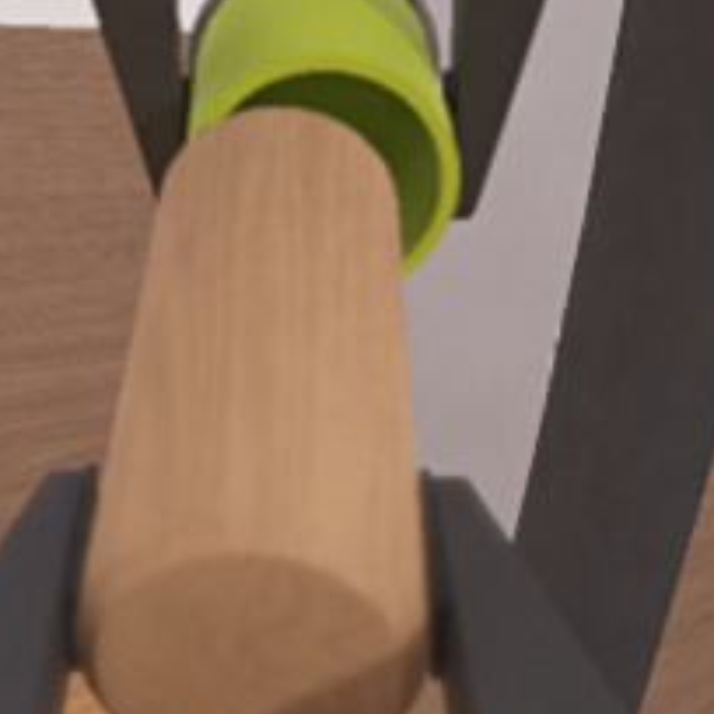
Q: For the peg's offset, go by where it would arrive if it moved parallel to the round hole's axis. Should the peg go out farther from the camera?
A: No

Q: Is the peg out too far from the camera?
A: Yes

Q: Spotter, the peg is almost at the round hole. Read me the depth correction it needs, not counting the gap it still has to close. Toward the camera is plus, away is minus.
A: +2 mm

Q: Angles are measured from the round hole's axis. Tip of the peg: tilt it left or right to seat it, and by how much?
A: Left by 2°

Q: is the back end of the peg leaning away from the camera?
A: yes

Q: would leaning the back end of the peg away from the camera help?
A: no

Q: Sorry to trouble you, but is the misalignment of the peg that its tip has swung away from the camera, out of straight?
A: No

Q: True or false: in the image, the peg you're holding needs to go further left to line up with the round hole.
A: False

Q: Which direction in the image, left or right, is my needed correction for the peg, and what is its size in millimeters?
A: Right, 4 mm
